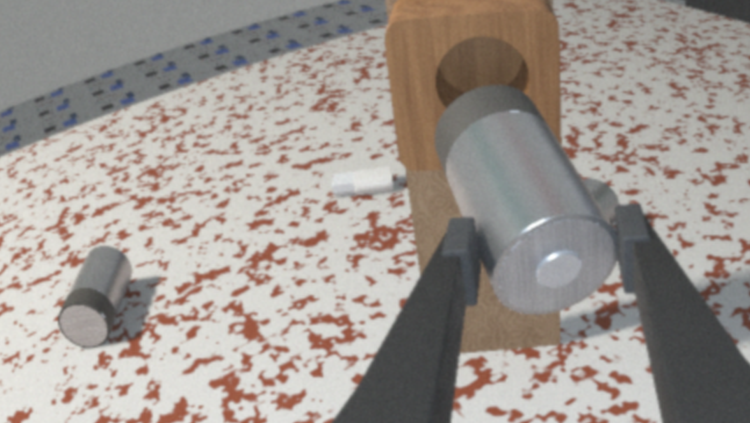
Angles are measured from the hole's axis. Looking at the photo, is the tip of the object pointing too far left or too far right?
It's pointing too far left.
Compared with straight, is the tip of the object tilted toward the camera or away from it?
The tip is tilted 11° toward the camera.
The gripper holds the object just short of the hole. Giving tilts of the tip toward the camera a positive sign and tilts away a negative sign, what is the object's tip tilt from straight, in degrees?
+11°
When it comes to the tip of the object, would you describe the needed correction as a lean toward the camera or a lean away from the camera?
Away
